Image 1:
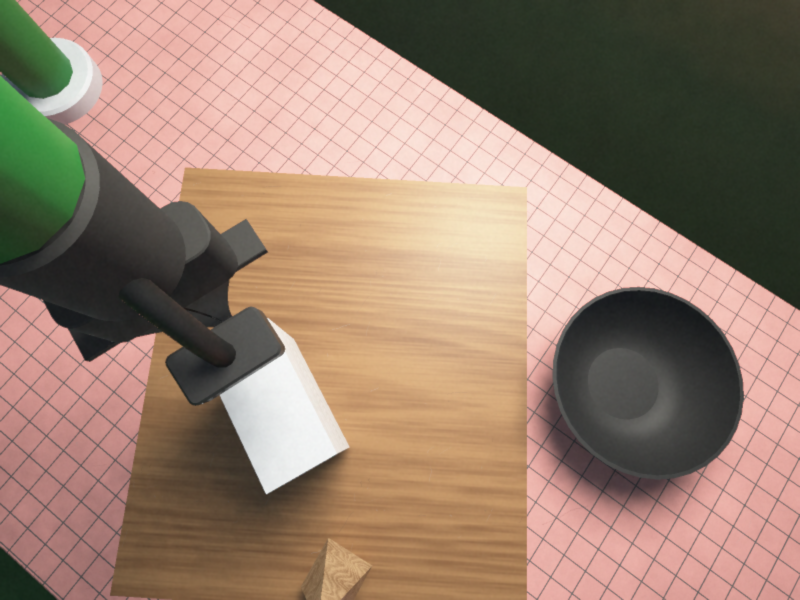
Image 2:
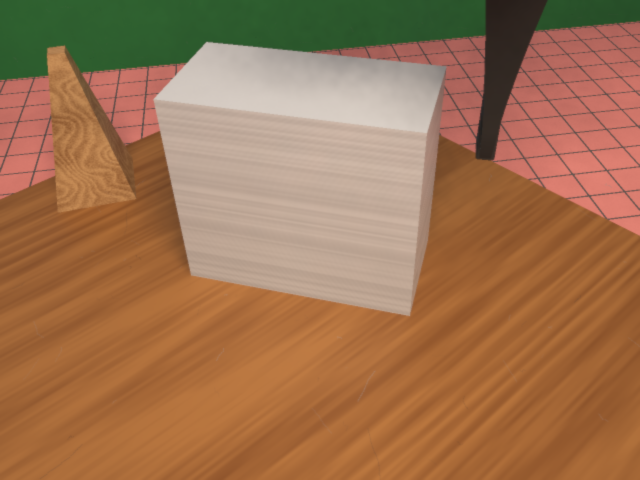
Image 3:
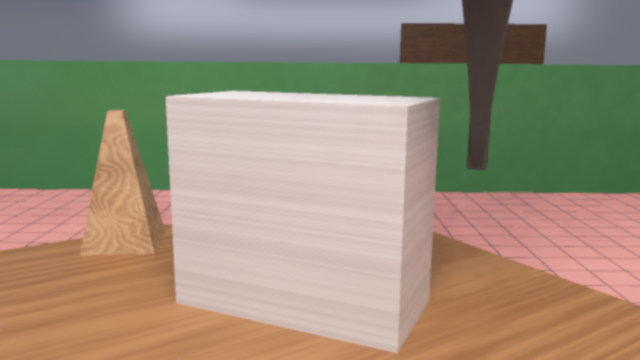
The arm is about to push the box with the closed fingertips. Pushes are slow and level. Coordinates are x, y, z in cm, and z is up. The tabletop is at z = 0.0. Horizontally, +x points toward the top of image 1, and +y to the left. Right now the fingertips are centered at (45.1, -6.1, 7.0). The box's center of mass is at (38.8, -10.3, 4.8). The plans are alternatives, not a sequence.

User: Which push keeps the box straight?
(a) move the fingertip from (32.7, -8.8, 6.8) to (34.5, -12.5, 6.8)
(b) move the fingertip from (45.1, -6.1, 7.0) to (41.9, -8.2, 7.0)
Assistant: (b)
